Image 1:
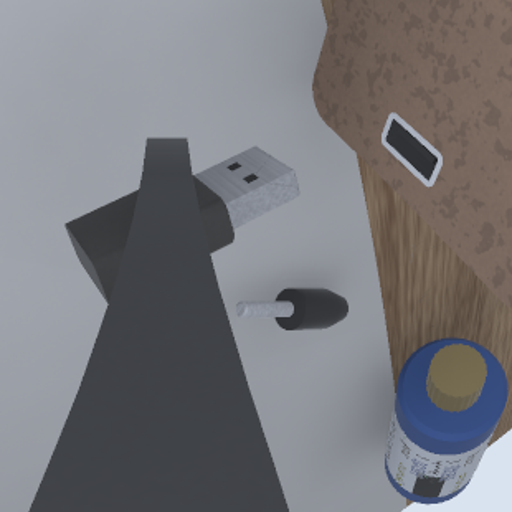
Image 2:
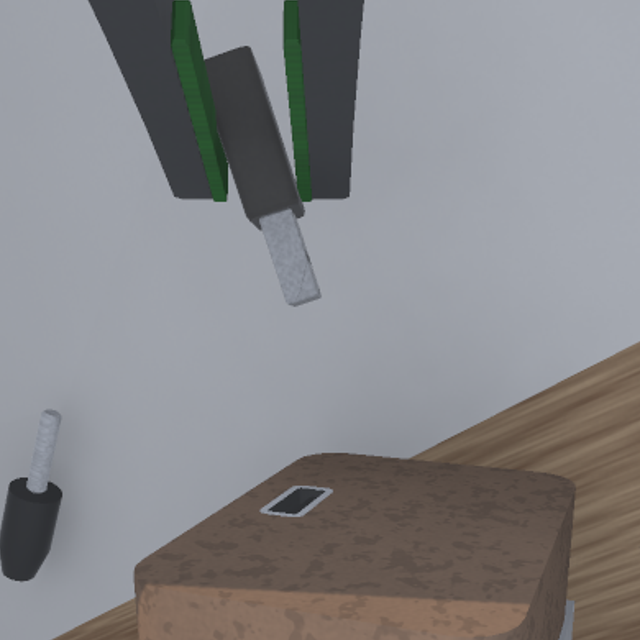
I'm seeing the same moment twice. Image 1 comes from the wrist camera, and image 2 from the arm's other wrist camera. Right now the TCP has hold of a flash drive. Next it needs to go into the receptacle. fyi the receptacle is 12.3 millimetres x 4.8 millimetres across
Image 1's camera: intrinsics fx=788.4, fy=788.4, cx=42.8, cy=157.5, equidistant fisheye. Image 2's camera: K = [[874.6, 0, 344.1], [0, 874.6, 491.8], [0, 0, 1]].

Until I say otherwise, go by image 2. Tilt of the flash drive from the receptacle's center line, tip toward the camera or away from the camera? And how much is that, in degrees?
toward, 9 deg
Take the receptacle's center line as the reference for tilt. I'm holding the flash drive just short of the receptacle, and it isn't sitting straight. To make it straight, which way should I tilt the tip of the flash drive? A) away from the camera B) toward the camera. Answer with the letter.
A
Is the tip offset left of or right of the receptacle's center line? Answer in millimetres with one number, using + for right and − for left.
2
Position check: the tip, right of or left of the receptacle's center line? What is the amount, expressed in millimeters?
right, 2 mm
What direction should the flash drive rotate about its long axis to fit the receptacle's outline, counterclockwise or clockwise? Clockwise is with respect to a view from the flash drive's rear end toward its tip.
clockwise
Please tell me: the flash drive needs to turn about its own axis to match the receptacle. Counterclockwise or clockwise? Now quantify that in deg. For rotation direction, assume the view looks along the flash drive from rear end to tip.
clockwise, 20 deg
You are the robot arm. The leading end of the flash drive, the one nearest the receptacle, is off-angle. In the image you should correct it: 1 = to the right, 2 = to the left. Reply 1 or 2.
2
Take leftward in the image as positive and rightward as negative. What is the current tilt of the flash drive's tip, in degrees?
-18°
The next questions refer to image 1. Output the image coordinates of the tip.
(277, 169)
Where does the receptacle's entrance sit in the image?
(411, 149)
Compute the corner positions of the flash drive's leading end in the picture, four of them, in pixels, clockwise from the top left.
(255, 144), (295, 169), (301, 196), (262, 169)
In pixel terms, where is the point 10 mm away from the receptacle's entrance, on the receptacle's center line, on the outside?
(370, 158)
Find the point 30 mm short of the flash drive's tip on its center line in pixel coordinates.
(99, 255)
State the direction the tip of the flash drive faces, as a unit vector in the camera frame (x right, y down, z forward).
[0.91, -0.41, 0.10]
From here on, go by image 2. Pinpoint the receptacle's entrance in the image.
(297, 500)
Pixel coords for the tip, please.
(305, 301)
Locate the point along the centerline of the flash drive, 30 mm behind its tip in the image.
(235, 87)
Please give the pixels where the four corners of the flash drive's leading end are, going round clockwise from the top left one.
(286, 305), (318, 294), (322, 297), (293, 307)
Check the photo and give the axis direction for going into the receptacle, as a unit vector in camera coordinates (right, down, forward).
[0.00, 0.95, 0.31]
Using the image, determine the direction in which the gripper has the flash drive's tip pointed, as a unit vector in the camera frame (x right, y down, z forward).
[0.31, 0.94, 0.17]
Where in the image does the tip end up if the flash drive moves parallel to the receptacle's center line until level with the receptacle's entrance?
(308, 500)
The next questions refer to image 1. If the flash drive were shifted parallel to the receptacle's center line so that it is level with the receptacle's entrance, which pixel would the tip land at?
(412, 140)
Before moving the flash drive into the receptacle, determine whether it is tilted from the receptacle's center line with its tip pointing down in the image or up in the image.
up
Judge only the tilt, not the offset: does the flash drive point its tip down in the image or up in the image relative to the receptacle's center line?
up
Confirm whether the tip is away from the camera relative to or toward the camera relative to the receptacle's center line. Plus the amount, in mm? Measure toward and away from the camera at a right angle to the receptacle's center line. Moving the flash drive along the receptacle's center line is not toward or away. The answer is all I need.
toward, 1 mm
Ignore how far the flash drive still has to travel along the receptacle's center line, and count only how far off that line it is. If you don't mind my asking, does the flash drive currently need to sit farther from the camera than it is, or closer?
farther
